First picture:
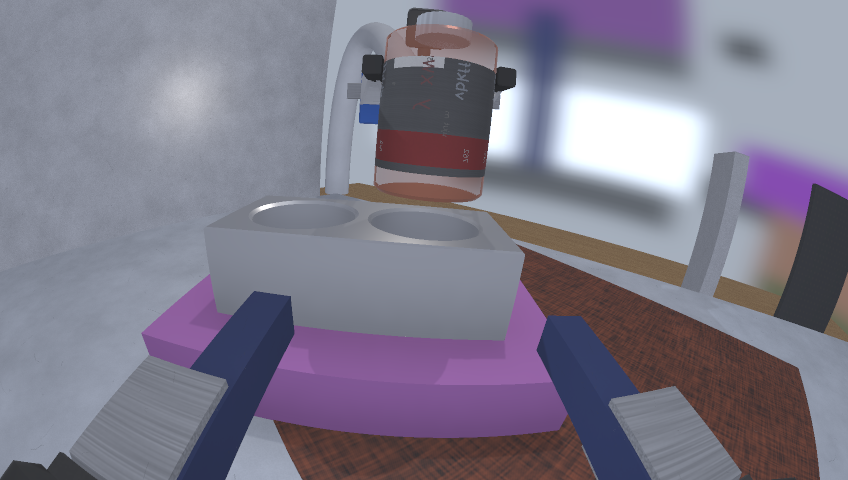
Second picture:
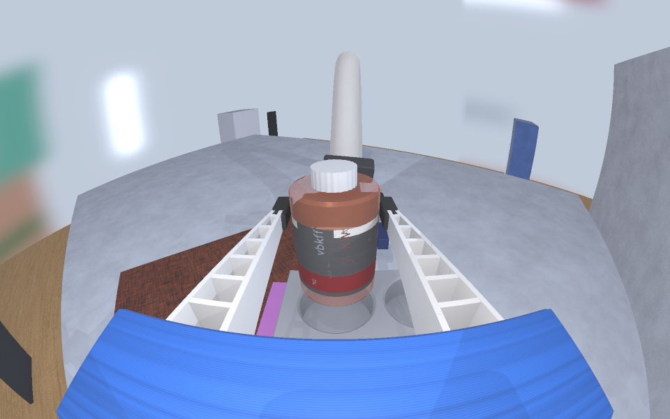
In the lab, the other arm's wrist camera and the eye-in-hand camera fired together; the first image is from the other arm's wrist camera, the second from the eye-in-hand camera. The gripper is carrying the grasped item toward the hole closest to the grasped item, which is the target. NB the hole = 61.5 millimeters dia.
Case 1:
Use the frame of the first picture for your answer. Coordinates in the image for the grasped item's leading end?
(427, 190)

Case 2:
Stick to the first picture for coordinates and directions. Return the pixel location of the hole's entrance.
(425, 221)

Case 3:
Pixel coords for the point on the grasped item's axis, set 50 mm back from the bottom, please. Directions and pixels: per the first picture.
(437, 97)

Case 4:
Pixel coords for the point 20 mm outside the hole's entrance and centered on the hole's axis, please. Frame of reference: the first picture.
(429, 186)

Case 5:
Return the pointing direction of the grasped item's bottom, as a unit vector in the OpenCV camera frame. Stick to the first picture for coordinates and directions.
[-0.10, 0.94, 0.32]

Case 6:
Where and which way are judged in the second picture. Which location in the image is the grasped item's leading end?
(337, 281)

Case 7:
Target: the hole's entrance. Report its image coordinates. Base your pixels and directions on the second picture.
(336, 301)

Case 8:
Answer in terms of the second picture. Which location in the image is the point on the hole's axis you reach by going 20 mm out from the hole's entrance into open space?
(335, 284)

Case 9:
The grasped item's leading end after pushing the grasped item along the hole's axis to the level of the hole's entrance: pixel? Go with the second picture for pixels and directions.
(337, 296)

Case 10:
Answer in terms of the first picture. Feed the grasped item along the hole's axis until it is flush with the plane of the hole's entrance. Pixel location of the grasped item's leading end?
(424, 224)

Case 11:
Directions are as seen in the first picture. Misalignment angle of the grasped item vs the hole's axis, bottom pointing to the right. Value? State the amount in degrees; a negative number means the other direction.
0

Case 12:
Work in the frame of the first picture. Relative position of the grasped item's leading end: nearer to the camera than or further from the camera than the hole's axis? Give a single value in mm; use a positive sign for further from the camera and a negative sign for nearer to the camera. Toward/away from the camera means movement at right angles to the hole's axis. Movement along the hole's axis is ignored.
-5.7

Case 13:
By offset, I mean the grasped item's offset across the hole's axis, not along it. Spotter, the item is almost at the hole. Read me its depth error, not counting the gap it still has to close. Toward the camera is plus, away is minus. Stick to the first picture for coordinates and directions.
+5.7 mm

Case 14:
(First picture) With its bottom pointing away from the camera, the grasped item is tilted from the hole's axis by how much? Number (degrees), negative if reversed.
0
